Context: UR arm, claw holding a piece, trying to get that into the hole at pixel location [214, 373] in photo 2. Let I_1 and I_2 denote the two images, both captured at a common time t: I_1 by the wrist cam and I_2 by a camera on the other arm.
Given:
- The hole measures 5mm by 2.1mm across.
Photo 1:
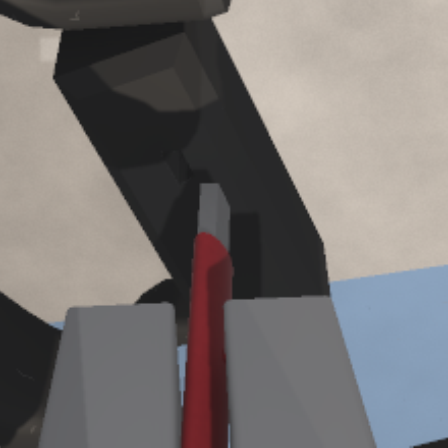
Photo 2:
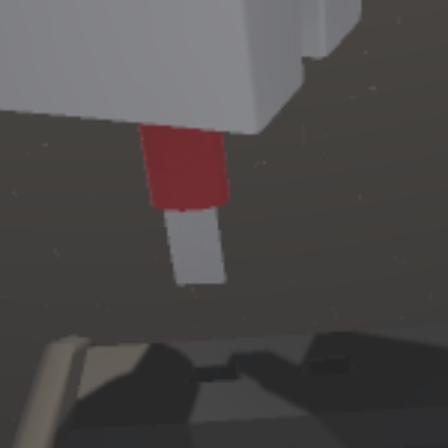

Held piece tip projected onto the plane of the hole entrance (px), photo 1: (215, 150)

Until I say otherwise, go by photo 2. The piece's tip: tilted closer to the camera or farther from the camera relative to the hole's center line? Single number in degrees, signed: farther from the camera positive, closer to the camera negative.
3

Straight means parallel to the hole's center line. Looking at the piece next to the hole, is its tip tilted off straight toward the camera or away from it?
Its tip is tilted off away from the camera.
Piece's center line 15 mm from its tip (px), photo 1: (210, 310)
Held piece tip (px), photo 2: (202, 277)
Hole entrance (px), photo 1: (178, 166)
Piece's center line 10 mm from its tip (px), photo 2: (188, 184)
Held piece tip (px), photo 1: (216, 196)
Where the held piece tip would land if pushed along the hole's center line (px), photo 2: (211, 341)
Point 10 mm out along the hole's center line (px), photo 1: (177, 231)

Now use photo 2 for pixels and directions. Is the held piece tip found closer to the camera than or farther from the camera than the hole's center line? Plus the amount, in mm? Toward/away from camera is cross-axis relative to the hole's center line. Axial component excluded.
4.6 mm farther

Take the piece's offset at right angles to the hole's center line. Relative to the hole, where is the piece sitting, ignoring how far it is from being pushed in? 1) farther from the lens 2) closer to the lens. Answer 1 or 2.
1

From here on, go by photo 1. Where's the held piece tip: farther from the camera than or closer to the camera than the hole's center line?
Closer

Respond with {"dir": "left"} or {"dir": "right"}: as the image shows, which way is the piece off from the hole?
{"dir": "right"}

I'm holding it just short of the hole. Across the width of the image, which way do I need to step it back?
To the left.
